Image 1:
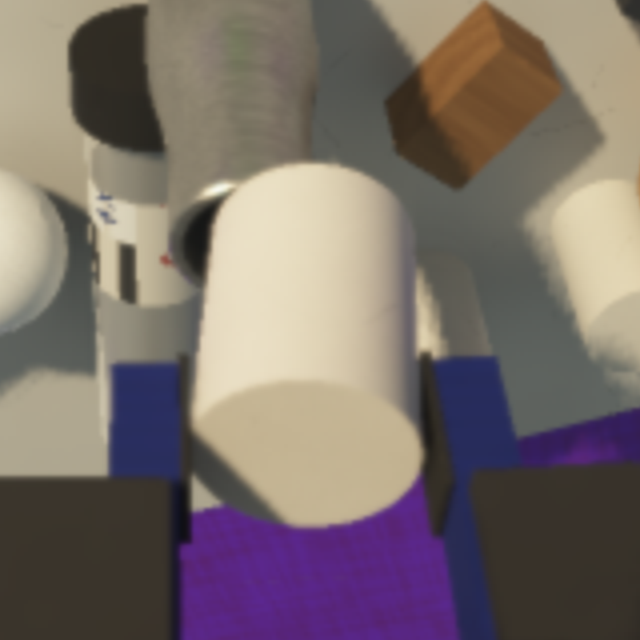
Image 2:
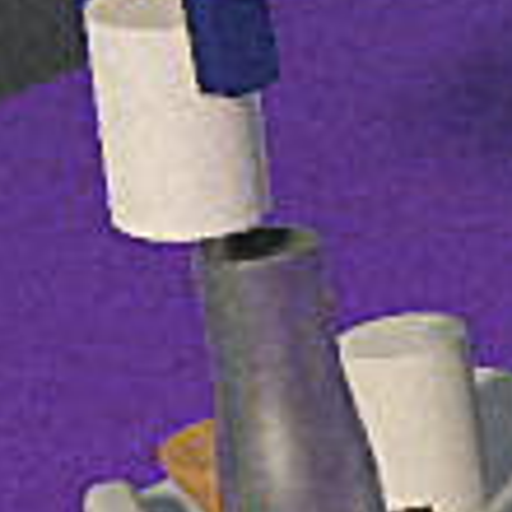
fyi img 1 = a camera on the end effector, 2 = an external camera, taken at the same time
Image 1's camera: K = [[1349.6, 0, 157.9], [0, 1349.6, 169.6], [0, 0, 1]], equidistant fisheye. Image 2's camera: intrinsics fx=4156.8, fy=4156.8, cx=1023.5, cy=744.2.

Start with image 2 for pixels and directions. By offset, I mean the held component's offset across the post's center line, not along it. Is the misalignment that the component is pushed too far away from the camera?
Yes
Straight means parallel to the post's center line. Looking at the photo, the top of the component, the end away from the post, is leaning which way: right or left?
right
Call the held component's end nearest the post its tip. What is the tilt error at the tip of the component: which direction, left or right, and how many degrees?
Left, 4°
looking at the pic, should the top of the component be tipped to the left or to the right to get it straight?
left
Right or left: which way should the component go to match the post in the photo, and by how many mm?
Right, 8 mm
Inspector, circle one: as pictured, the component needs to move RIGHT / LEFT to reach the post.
Right
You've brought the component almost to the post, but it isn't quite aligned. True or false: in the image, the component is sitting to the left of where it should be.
True
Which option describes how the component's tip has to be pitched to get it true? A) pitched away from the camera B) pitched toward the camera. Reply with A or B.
B
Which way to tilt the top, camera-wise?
Away from the camera.
